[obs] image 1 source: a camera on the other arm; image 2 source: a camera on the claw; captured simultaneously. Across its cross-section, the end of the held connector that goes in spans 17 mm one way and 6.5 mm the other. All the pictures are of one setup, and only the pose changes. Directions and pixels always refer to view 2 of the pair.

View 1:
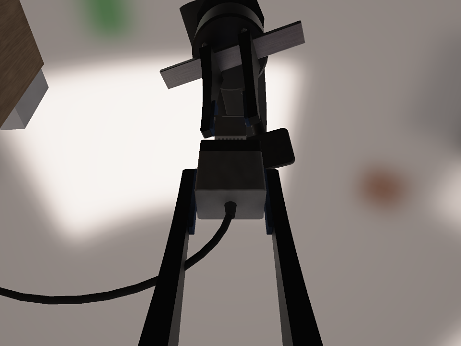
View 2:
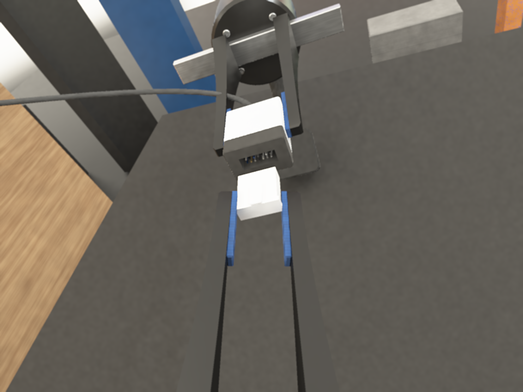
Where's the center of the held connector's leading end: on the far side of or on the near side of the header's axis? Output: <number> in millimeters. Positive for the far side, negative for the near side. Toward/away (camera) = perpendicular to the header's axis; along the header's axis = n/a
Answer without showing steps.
0.0
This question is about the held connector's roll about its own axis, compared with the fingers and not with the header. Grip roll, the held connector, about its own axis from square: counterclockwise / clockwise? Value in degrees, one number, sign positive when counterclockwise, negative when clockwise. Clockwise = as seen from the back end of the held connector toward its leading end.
19
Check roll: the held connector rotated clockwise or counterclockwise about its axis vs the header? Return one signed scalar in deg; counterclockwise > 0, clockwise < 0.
0
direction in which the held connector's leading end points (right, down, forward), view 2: [-0.01, -0.71, 0.70]
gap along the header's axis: 11.4 mm

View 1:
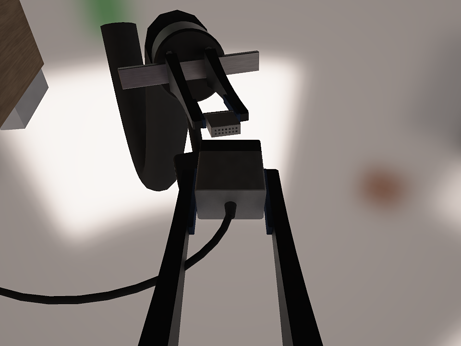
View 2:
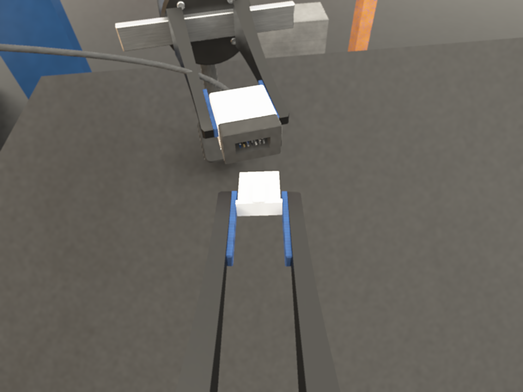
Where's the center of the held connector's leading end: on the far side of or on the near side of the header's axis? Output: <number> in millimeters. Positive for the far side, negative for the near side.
-1.2
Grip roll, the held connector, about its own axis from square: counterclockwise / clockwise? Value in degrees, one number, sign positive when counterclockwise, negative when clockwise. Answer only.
3
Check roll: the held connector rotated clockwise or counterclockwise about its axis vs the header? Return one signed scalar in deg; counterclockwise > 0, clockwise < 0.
1
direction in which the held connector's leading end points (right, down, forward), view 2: [0.00, -0.67, 0.74]
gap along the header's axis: 21.6 mm

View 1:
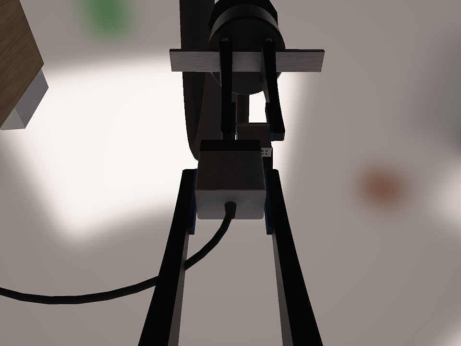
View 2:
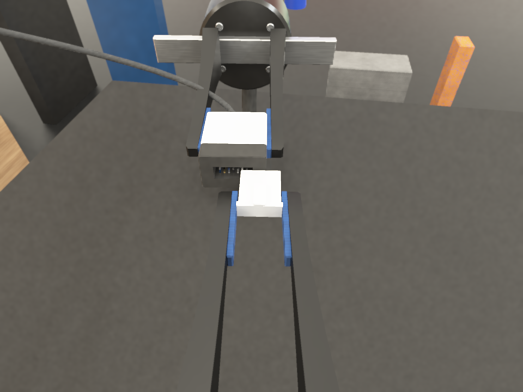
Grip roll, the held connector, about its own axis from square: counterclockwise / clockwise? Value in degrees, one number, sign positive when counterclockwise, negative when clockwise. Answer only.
0
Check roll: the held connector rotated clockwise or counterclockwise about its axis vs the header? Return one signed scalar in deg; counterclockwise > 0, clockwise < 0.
0
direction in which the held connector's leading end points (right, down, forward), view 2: [0.02, -0.75, 0.66]
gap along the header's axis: 0.4 mm

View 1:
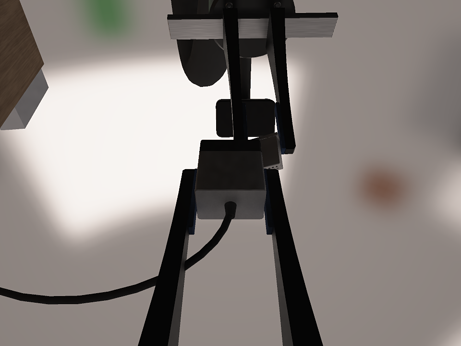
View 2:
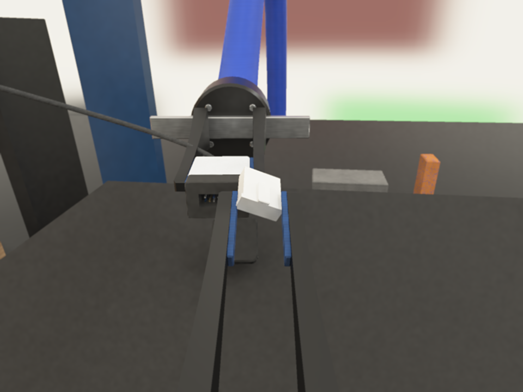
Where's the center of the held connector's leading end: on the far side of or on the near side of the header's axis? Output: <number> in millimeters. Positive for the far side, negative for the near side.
-14.0
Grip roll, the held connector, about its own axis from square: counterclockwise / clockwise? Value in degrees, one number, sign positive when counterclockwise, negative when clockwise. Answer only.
-24
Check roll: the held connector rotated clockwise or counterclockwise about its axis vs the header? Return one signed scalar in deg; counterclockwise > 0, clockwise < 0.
-24
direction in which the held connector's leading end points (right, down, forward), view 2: [0.00, -0.67, 0.74]
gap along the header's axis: 1.7 mm

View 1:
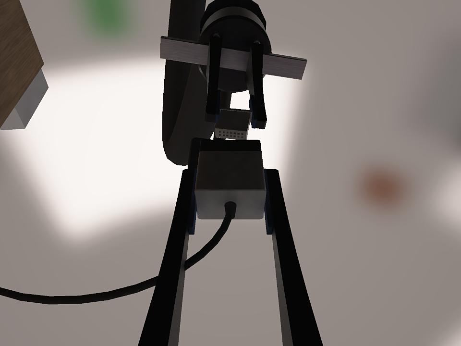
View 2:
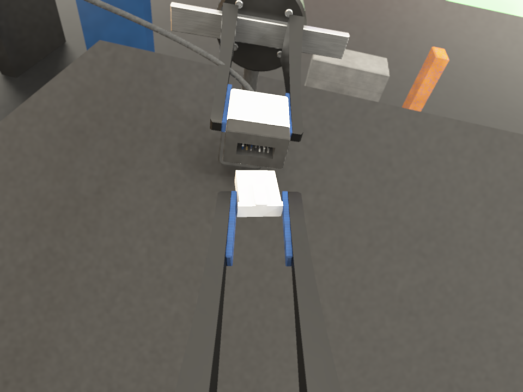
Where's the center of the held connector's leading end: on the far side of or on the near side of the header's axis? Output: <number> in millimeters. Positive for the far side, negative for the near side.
2.9
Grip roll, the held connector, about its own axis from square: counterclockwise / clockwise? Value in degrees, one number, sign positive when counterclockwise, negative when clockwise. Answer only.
-8
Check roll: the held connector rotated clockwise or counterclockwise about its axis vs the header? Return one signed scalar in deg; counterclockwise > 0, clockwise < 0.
1
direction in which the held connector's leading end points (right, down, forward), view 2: [-0.13, -0.75, 0.64]
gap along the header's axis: 13.1 mm
